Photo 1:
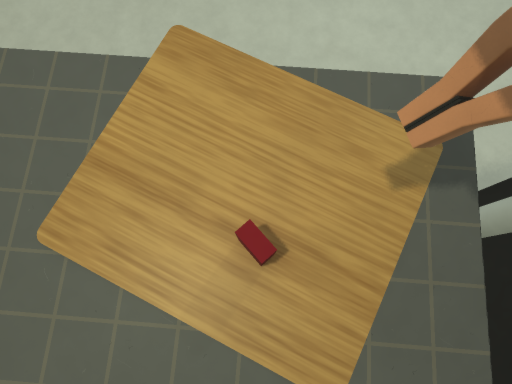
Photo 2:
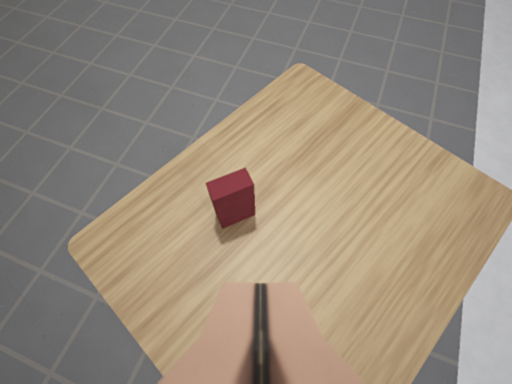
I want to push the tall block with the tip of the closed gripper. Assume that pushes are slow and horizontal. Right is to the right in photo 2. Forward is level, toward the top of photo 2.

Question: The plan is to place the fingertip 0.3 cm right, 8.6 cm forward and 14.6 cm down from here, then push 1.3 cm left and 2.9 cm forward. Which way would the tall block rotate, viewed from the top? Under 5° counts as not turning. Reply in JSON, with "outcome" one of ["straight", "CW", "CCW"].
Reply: {"outcome": "CCW"}
